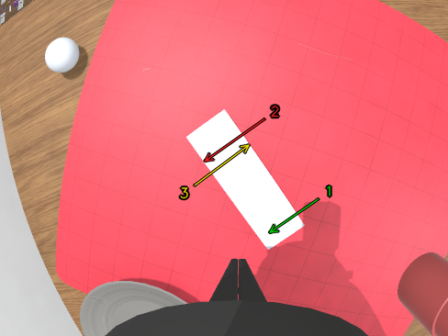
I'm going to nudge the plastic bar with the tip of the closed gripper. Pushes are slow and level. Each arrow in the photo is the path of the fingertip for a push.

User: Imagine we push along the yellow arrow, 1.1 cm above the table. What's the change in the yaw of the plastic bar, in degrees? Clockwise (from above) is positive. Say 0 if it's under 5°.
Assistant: 35
